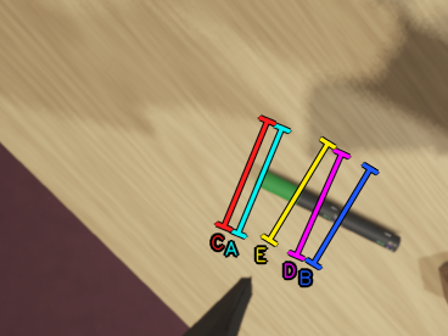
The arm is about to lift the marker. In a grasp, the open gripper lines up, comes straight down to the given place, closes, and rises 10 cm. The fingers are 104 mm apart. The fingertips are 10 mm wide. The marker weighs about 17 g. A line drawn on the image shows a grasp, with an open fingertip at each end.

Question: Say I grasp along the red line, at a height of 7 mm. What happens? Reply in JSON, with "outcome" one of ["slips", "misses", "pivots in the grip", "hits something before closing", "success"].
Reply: {"outcome": "misses"}
